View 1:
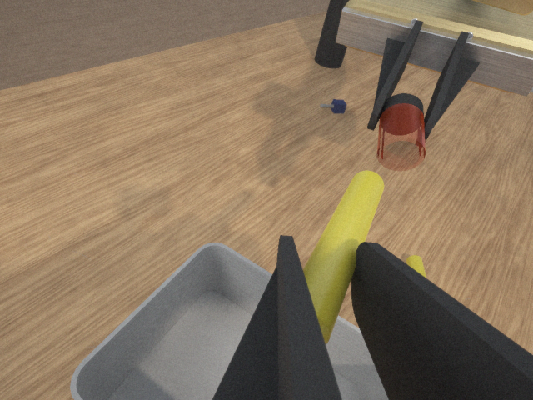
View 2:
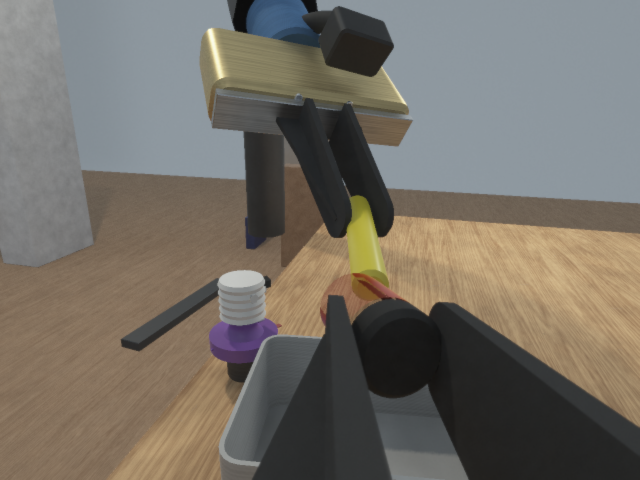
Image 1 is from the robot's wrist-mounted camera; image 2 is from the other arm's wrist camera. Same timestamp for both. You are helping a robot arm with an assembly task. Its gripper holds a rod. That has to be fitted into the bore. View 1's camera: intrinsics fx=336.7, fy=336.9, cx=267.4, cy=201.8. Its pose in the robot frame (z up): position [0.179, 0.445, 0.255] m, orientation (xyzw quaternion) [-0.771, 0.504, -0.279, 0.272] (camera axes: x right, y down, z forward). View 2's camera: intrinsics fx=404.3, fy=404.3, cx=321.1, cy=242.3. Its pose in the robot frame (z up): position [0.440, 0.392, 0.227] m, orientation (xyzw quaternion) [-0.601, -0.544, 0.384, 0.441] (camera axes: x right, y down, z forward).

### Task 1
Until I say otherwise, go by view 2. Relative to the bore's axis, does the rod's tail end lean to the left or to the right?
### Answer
right
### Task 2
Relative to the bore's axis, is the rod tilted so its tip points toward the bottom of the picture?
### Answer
yes
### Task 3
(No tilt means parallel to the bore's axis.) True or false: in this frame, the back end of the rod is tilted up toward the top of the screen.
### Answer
True
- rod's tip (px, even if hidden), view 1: (368, 183)
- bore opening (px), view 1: (400, 154)
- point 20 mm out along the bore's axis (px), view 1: (400, 185)
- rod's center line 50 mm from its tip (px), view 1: (338, 249)
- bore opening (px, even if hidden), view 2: (354, 307)
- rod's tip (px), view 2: (370, 288)
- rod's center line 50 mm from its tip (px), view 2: (361, 232)
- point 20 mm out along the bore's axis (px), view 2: (337, 289)
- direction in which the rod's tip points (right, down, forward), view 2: [-0.02, 0.44, -0.90]
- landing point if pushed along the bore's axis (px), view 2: (395, 306)
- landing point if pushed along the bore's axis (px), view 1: (371, 149)
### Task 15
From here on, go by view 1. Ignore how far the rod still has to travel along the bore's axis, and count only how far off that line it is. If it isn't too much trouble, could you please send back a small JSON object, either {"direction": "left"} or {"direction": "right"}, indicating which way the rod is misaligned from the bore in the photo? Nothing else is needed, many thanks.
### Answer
{"direction": "left"}
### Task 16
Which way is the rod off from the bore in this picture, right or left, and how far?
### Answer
Left, 13.3 mm
